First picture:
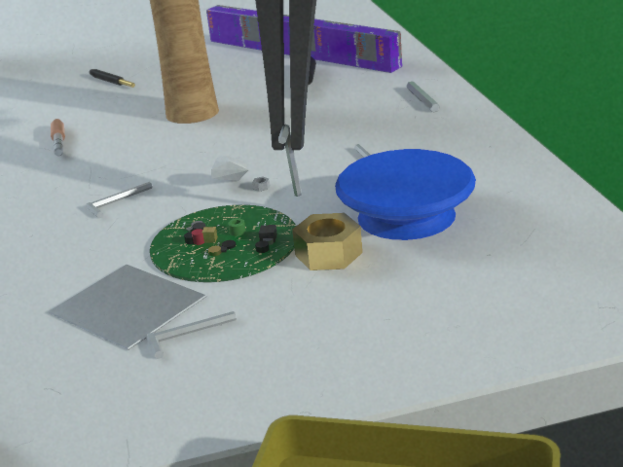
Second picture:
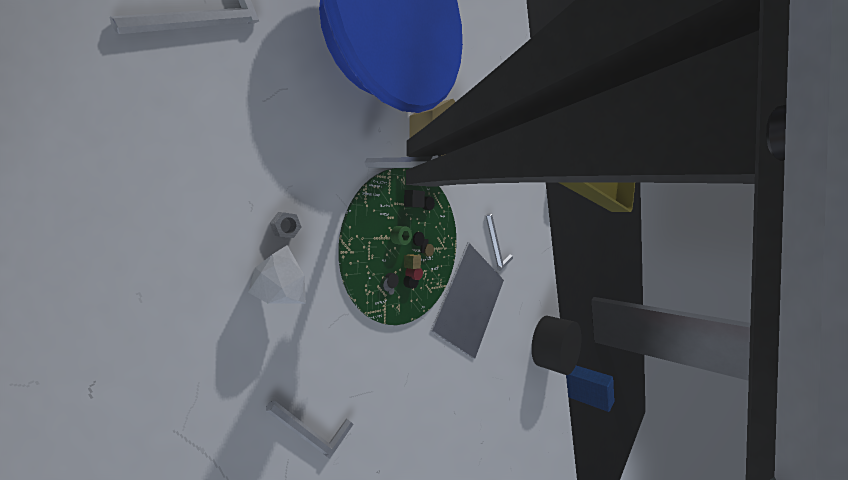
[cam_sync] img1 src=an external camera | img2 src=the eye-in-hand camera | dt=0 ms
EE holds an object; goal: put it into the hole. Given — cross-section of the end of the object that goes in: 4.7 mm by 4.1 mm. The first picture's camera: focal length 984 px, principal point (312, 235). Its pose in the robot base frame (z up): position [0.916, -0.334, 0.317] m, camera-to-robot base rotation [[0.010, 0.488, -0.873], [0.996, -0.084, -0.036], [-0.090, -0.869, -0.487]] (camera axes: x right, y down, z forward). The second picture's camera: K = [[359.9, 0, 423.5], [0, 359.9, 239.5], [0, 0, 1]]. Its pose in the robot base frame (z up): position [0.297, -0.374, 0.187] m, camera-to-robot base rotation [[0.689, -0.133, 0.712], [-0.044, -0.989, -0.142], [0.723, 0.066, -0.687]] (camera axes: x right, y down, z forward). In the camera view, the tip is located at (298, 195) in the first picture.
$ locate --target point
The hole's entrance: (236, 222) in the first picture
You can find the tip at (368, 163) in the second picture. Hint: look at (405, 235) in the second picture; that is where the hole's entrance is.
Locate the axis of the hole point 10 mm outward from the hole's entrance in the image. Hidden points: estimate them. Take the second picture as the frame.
(419, 236)

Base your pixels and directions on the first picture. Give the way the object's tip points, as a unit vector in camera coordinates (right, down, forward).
[0.16, 0.86, 0.48]

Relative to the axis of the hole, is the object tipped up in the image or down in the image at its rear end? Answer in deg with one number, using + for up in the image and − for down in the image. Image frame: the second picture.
-4.1

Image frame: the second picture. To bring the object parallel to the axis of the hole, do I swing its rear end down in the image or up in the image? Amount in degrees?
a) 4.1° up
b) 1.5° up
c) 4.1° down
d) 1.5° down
a

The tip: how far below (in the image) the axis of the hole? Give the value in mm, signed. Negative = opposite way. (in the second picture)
-34.6

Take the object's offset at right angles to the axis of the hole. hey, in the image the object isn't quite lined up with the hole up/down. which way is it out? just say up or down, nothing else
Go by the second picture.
up

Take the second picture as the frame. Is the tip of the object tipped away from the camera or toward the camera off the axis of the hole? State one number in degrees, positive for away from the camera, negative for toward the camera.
0.0

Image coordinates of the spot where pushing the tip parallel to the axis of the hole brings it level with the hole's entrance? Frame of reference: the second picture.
(365, 163)

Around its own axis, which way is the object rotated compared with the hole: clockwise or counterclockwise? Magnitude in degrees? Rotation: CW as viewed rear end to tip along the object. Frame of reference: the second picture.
Unclear from this view: somewhere between 26.0° clockwise and 9.0° counterclockwise. A closer look or another angle would help.

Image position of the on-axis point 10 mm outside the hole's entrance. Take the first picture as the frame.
(233, 206)

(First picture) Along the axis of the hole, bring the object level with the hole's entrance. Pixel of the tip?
(298, 198)

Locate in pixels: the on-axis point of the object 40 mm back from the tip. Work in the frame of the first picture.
(286, 133)

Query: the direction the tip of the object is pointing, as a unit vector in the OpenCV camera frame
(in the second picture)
[-0.72, -0.14, 0.68]

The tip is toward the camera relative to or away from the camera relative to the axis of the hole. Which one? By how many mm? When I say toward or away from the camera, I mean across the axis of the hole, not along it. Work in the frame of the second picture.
Toward, 24.6 mm

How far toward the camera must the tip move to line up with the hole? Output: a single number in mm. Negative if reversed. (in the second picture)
-24.6

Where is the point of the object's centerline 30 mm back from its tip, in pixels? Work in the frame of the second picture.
(415, 162)

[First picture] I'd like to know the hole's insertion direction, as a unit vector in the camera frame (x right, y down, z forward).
[0.09, 0.87, 0.49]
